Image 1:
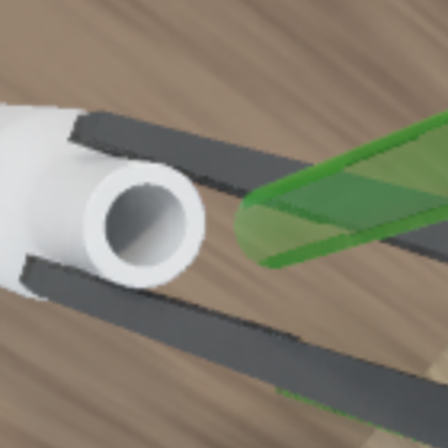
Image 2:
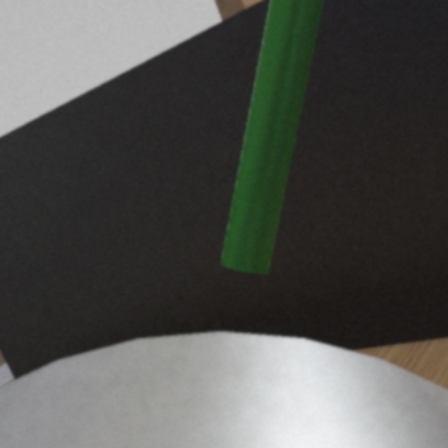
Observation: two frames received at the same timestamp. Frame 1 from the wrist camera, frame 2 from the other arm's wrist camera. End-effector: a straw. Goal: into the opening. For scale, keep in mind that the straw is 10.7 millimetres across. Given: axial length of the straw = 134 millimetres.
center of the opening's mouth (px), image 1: [145, 225]
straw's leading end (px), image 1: [274, 227]
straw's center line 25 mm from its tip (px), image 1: [350, 199]
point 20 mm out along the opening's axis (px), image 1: [193, 236]
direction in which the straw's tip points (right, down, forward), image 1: [-0.49, 0.21, 0.85]
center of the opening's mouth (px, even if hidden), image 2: [225, 355]
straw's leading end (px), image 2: [244, 268]
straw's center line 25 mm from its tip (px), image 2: [266, 154]
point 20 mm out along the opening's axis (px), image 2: [225, 274]
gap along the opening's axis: 23.4 mm
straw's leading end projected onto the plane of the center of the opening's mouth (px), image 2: [243, 367]
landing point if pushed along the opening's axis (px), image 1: [212, 214]
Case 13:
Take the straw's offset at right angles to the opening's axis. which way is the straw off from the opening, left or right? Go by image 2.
right
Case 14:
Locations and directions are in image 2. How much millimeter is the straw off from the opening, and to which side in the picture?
4.3 mm to the right
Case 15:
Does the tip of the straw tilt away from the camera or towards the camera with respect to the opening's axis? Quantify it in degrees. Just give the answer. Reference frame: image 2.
4.2 degrees towards
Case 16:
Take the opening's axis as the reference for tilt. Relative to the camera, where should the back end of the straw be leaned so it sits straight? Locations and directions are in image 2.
Toward the camera
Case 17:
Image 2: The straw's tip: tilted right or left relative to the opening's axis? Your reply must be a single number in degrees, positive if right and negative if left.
-10.7
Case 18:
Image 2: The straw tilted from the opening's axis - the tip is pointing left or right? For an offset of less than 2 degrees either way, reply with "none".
left
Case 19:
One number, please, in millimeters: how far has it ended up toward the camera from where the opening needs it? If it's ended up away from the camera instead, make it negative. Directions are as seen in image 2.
+8.6 mm
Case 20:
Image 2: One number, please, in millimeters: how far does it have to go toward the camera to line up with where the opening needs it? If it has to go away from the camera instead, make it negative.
-8.6 mm
